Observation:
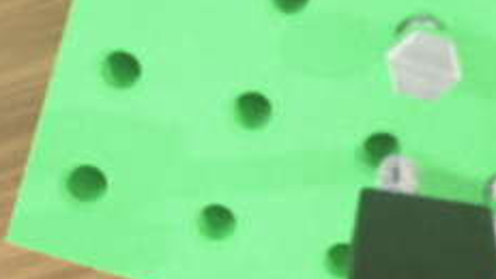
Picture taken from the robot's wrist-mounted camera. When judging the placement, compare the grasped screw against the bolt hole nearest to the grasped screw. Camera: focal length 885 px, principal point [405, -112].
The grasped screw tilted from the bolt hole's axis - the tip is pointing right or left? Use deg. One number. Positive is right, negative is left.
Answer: 0
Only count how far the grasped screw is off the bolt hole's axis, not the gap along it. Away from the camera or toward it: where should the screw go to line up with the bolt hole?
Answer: Toward it
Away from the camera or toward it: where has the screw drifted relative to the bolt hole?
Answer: Away from it
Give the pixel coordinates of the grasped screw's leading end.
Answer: [397, 172]
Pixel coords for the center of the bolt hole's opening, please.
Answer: [381, 154]
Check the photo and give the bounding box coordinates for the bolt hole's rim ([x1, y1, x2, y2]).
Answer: [360, 134, 402, 173]
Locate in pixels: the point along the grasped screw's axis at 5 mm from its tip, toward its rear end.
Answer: [397, 188]
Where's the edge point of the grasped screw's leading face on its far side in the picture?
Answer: [397, 190]
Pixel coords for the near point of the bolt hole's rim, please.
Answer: [381, 134]
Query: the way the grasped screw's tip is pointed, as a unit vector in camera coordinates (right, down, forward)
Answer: [0.00, -0.16, 0.99]
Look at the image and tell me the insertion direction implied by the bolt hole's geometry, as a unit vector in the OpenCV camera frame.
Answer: [0.00, -0.16, 0.99]
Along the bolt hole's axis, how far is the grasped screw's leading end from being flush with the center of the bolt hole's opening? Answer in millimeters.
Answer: 3.2 mm
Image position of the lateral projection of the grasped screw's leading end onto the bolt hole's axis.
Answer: [380, 163]
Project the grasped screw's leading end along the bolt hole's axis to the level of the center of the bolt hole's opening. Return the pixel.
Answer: [398, 162]
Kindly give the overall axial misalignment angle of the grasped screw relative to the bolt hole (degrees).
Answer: 0°
